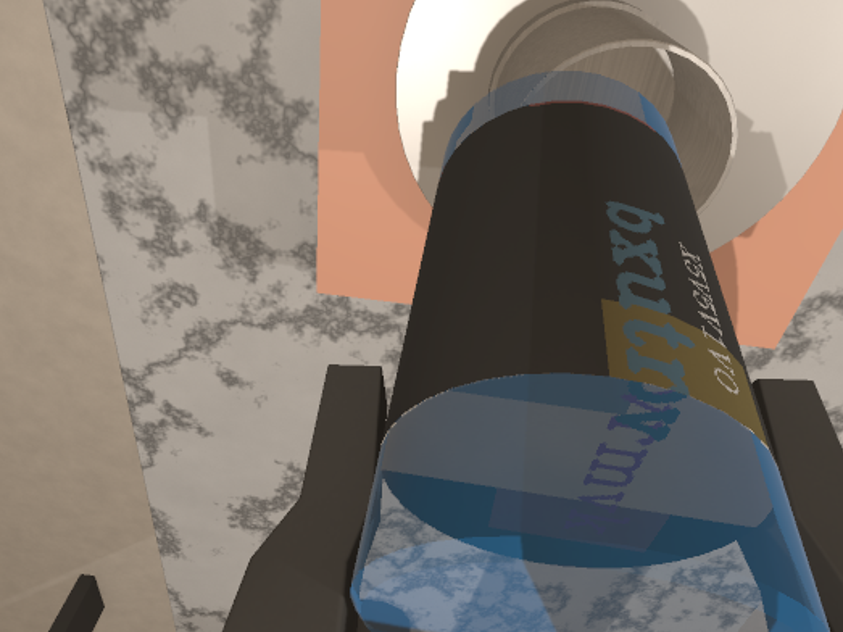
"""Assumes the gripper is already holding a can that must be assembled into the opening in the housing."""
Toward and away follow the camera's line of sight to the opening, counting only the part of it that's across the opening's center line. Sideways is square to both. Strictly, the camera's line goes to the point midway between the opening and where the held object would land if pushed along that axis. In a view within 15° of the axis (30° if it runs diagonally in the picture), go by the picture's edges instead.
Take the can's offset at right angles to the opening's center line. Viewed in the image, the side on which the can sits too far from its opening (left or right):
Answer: Left
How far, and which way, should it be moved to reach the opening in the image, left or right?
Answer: 18.1 mm right
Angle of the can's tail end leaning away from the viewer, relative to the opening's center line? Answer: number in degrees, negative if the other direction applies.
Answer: 7
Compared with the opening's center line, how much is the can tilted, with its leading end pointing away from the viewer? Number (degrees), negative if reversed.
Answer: -7
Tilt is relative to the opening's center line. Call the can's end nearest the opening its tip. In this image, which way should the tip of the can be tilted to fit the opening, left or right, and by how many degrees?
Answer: Left, 10 degrees
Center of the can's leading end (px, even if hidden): (554, 173)
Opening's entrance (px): (617, 158)
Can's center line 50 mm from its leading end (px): (558, 295)
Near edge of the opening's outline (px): (575, 62)
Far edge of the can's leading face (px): (592, 245)
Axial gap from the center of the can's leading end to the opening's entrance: 0.0122 m
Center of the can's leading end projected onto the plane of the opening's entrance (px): (548, 157)
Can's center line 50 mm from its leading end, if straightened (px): (584, 265)
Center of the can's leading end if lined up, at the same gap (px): (626, 174)
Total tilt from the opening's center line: 12°
